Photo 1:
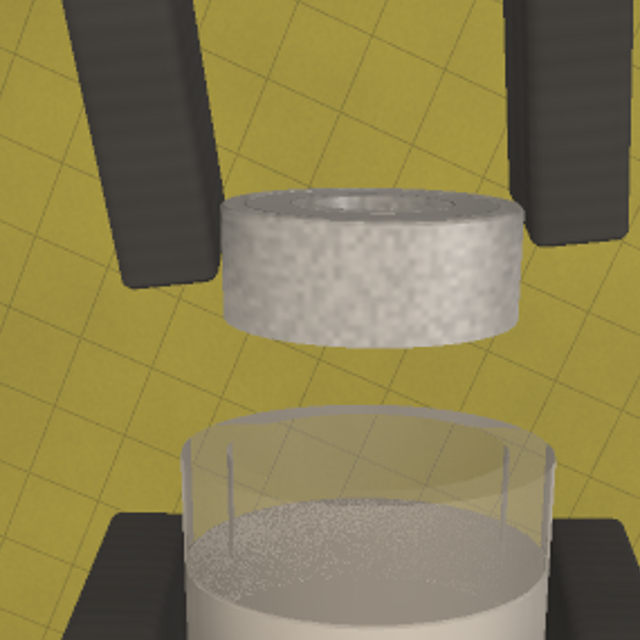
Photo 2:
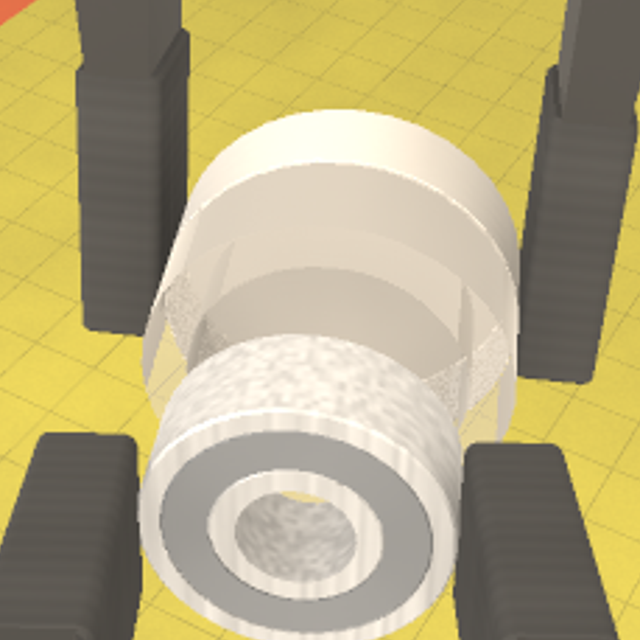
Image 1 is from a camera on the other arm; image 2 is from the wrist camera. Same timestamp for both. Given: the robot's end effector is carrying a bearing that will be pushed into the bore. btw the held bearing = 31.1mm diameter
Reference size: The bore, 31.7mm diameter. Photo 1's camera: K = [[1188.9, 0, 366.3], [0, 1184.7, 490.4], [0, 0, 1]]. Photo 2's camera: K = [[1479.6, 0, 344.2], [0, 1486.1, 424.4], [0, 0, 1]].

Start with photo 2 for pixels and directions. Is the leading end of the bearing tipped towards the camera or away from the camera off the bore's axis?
Away

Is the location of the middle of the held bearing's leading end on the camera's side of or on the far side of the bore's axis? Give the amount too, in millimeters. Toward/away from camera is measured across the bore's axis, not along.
3 mm to the camera's side
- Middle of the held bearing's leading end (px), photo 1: (370, 314)
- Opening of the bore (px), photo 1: (368, 447)
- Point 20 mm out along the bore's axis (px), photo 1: (370, 269)
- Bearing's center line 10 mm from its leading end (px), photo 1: (372, 219)
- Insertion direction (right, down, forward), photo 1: [-0.01, 0.95, 0.30]
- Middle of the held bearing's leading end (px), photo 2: (310, 459)
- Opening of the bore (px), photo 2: (327, 384)
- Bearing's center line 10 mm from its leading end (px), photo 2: (297, 526)
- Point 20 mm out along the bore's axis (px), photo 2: (304, 511)
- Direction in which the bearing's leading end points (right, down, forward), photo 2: [0.10, -0.63, 0.77]
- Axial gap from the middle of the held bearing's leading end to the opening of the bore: 16 mm
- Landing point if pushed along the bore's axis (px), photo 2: (327, 363)
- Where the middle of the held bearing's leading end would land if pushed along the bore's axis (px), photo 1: (368, 455)

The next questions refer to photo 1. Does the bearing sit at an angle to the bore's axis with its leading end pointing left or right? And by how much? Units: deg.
0 degrees
